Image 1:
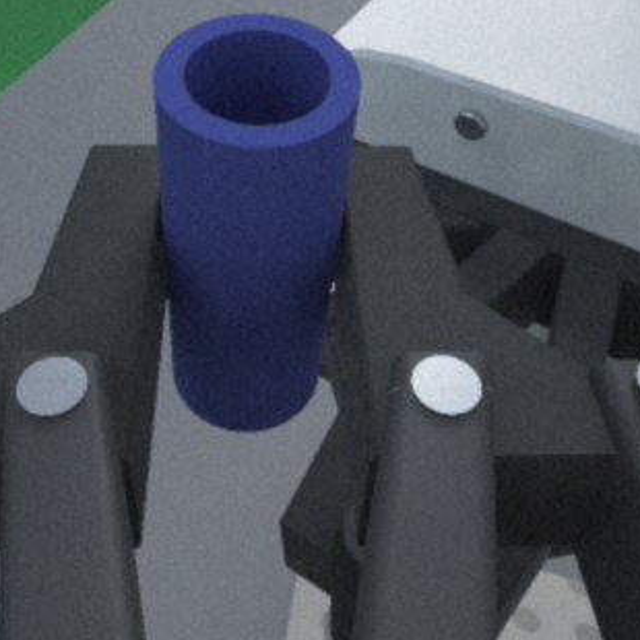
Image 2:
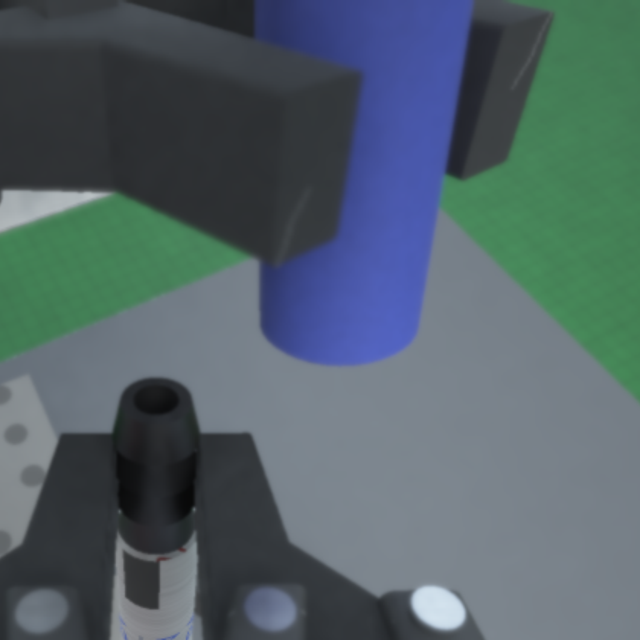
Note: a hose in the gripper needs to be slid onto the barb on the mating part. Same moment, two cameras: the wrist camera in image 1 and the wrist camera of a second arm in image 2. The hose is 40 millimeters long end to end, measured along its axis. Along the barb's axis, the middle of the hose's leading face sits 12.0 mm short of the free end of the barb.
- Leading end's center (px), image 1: (246, 365)
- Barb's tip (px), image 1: (383, 531)
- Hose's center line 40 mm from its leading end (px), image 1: (257, 79)
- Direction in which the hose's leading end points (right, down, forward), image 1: [-0.04, 0.72, 0.69]
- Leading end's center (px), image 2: (337, 322)
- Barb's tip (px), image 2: (156, 399)
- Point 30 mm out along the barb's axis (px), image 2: (155, 133)
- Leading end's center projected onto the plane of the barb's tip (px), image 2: (317, 410)
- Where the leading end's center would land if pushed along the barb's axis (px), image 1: (251, 430)
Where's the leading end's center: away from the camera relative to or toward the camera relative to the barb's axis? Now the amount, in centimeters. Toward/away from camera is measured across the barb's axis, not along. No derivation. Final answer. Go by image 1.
Away, 1.17 cm
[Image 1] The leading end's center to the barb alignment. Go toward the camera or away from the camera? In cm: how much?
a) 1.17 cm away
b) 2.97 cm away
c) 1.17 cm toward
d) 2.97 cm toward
c
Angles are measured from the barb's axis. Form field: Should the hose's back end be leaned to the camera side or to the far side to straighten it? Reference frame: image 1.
The back end should be leaned 5.3° to the far side.
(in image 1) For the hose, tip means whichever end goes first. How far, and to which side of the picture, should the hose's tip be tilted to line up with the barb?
4.2° to the right
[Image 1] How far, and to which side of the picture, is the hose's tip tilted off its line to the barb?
4.2° to the left
